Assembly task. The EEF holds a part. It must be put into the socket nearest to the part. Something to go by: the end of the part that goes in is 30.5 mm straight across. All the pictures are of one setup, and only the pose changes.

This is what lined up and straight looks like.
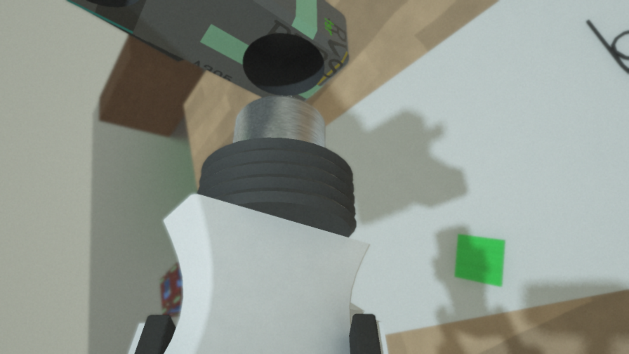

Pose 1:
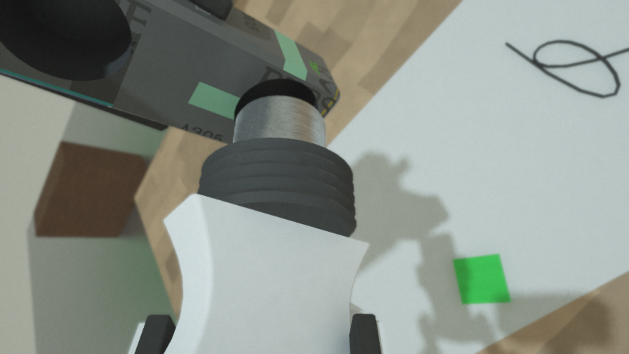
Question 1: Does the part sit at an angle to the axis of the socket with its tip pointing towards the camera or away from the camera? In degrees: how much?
towards, 8 degrees
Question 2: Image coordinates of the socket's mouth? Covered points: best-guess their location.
x=277, y=115

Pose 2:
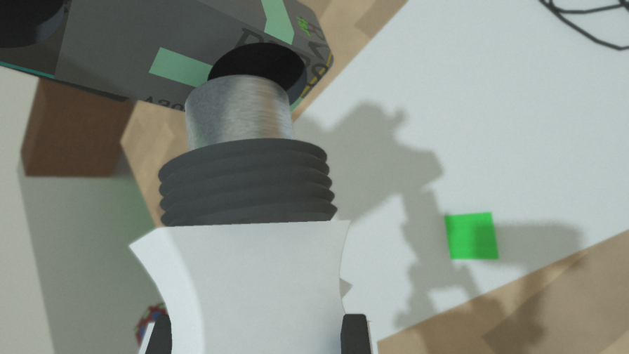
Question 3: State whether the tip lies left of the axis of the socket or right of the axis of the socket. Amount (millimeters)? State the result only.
left, 7 mm
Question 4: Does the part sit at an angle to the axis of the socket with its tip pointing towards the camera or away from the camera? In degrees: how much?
towards, 14 degrees
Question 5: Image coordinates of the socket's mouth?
x=258, y=84

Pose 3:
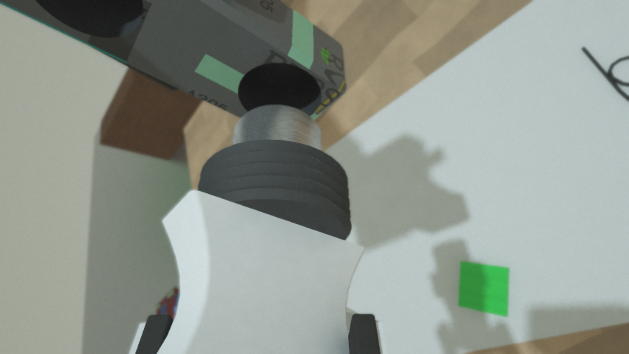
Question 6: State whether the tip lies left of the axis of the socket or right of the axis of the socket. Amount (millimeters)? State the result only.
0 mm
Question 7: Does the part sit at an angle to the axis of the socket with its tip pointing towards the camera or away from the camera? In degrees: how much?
away, 1 degree
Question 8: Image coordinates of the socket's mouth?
x=280, y=96

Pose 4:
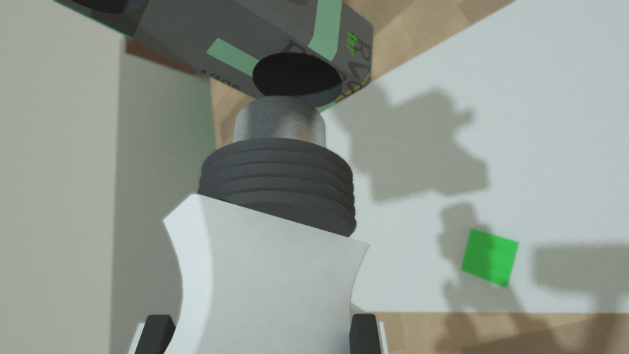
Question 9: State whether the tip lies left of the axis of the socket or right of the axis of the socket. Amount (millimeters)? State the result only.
left, 3 mm
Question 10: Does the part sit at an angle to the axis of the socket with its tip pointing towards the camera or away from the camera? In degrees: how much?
away, 9 degrees
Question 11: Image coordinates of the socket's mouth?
x=297, y=83

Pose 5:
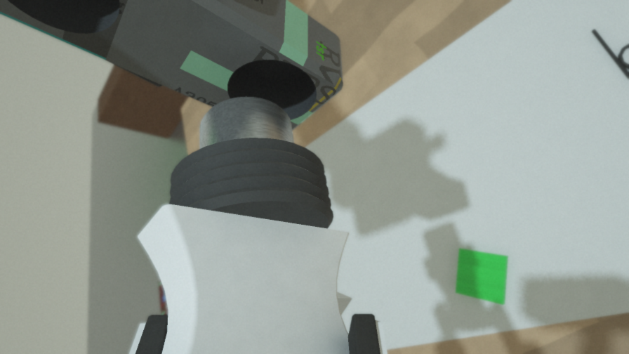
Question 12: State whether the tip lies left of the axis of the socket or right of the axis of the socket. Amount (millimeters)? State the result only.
left, 8 mm
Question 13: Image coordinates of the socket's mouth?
x=272, y=94

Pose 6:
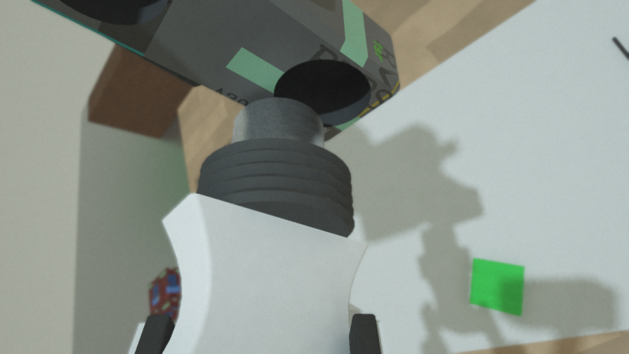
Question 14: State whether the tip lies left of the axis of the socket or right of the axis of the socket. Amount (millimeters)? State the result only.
left, 14 mm
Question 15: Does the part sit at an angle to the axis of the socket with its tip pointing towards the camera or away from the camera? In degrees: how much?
away, 1 degree
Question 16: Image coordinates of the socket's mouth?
x=322, y=97

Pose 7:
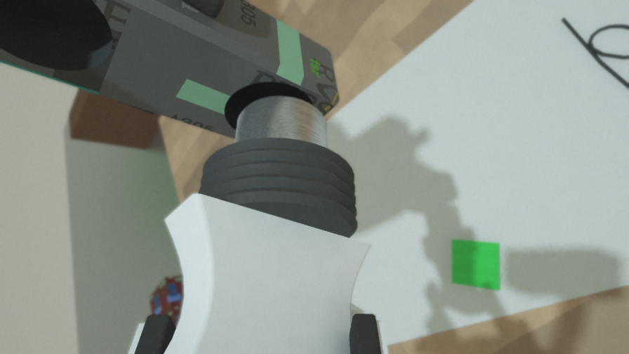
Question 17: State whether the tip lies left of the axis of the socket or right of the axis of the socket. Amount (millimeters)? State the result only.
right, 4 mm
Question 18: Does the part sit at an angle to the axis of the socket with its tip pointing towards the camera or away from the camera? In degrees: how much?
0 degrees
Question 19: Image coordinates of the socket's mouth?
x=269, y=113
